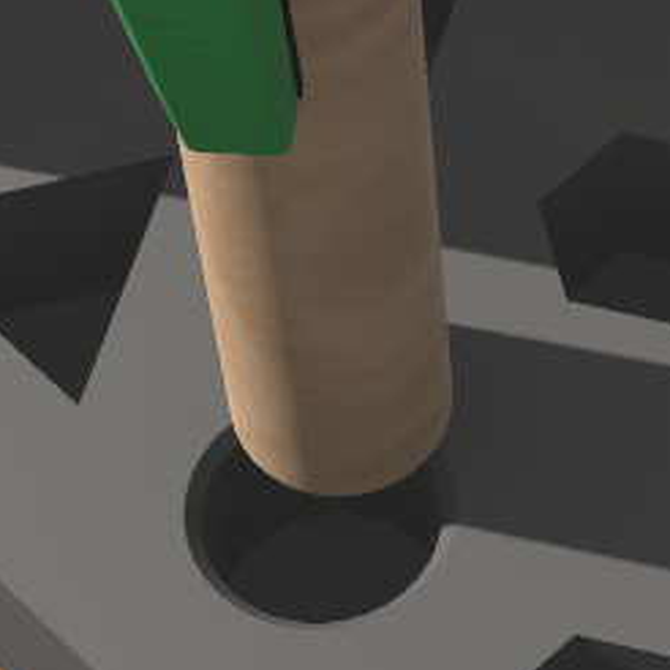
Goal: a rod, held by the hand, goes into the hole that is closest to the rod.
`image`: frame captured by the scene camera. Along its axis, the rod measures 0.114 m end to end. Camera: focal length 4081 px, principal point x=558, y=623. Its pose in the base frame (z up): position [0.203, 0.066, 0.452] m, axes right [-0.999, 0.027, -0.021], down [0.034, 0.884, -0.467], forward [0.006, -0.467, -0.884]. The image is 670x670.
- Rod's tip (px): x=341, y=396
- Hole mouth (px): x=320, y=508
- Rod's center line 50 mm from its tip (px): x=312, y=182
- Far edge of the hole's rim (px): x=306, y=405
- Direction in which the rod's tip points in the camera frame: [0.01, 0.41, 0.91]
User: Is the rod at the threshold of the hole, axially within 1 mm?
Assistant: Yes
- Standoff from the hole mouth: 1.0 mm
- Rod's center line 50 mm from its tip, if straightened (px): x=309, y=157
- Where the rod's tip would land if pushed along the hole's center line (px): x=341, y=400
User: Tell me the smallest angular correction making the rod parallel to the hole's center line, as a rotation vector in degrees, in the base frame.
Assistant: [4, 0, 0]
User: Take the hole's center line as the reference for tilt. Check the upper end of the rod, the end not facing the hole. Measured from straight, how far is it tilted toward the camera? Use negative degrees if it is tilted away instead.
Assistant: 3.6°
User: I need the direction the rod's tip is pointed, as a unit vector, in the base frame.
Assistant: [0.01, -0.06, -1.00]
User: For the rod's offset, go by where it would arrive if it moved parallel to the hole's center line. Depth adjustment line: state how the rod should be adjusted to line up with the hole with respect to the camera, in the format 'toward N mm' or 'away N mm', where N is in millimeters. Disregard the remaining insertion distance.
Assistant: toward 14.3 mm
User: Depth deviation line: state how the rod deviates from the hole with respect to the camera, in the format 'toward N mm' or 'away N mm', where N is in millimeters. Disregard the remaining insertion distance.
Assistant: away 14.3 mm
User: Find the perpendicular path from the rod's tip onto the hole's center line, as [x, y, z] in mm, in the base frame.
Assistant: [2.5, 14.7, 0.0]
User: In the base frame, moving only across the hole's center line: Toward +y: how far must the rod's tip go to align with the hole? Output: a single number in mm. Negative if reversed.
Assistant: 14.7
